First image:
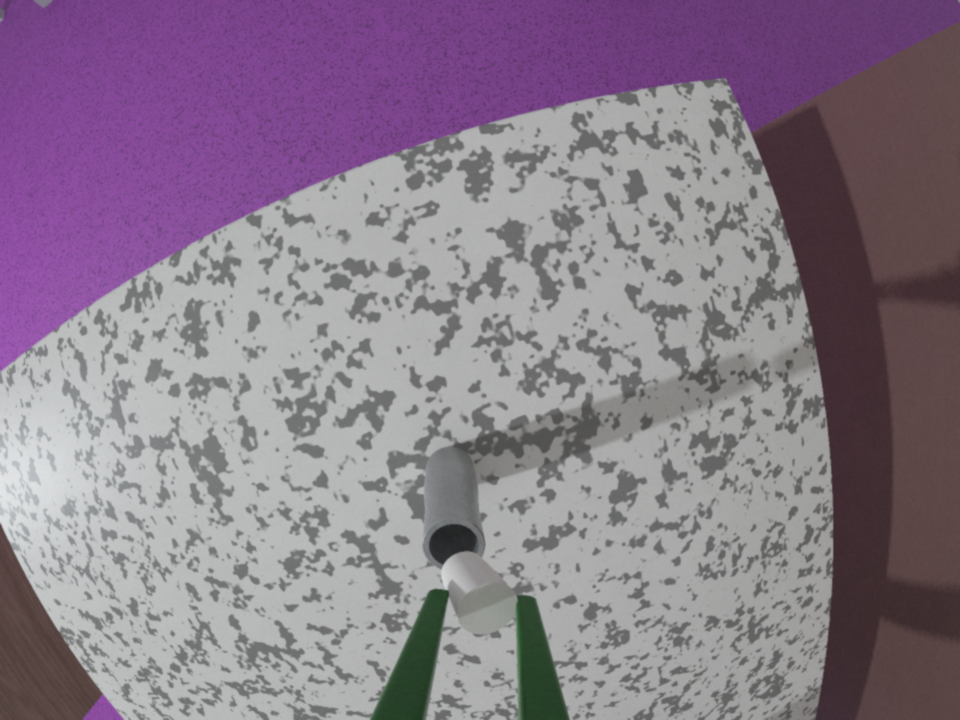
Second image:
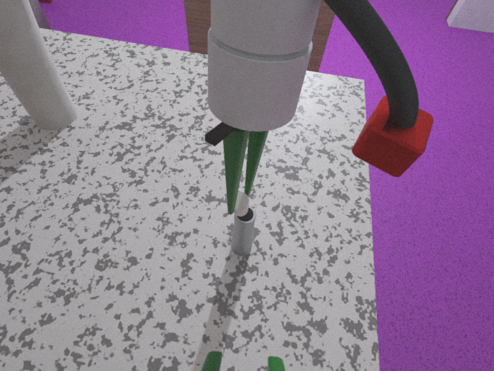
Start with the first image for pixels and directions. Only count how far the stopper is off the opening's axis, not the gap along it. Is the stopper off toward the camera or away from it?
away
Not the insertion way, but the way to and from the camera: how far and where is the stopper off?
5 mm too far from the camera
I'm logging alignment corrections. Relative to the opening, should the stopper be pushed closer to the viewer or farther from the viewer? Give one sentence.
It should be pushed closer to the viewer.
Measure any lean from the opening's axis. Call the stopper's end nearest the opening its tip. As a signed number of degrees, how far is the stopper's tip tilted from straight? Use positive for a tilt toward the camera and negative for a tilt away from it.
-2.2°
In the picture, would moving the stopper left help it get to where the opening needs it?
Yes
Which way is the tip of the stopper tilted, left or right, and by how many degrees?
Left, 14.0 degrees
